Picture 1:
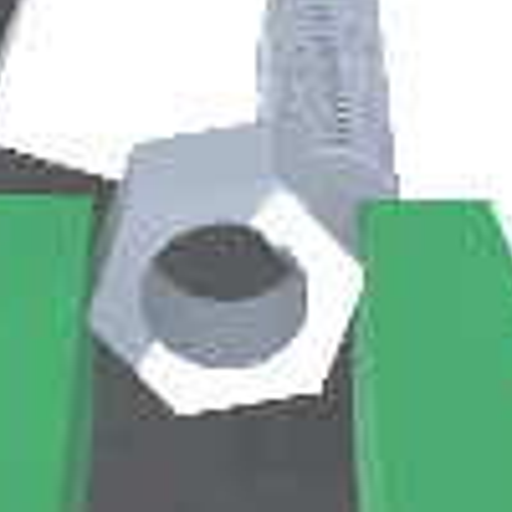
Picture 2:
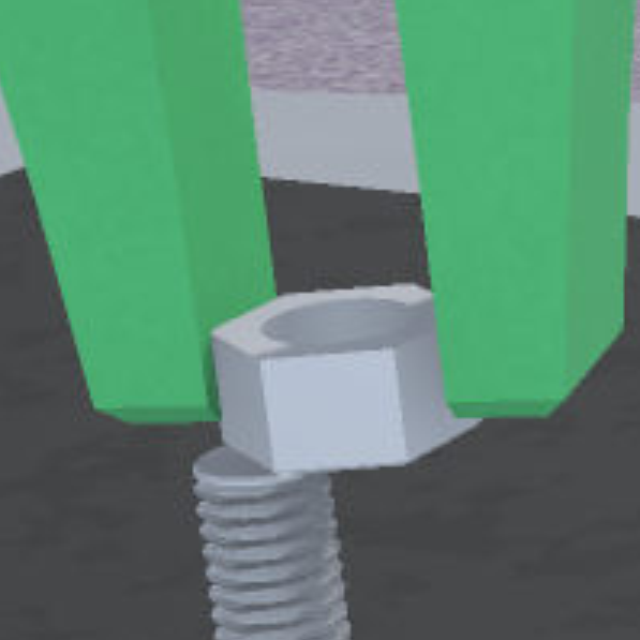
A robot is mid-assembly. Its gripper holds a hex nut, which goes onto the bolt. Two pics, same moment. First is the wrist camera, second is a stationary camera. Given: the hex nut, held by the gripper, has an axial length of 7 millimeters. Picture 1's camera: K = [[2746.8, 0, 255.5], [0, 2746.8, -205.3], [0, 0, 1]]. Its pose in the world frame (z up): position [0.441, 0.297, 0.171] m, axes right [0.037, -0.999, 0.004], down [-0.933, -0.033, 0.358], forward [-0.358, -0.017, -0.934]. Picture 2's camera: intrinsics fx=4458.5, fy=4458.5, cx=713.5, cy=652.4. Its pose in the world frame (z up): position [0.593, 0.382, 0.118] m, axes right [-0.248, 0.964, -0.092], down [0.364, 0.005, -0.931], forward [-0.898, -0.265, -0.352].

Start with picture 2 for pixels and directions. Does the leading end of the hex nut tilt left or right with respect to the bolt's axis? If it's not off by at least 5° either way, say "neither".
neither

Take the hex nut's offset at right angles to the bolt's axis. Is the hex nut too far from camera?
No

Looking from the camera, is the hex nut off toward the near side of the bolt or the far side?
Near side

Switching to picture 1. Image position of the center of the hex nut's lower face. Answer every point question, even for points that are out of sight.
(226, 230)

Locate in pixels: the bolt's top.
(330, 214)

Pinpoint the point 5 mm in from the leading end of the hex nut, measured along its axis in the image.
(225, 279)

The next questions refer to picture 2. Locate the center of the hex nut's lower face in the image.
(352, 435)

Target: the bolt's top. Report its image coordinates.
(259, 457)

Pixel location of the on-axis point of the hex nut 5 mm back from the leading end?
(342, 351)

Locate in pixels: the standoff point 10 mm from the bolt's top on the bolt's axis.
(236, 288)

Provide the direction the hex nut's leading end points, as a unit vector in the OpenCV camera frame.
[0.09, 0.93, 0.35]

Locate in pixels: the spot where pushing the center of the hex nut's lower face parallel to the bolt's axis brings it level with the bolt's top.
(354, 452)

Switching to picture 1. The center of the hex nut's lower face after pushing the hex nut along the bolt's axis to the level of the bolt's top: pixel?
(226, 221)
